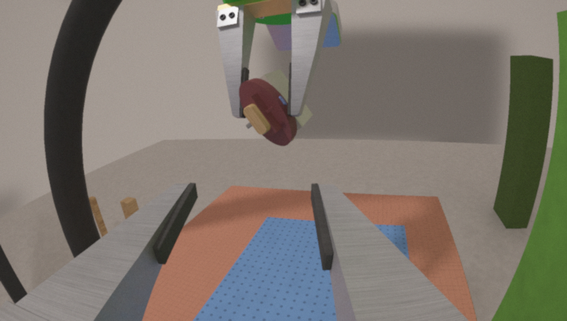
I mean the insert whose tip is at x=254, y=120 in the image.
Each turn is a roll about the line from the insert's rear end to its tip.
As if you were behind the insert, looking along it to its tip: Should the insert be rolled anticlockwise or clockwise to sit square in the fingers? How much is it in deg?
31 degrees anticlockwise
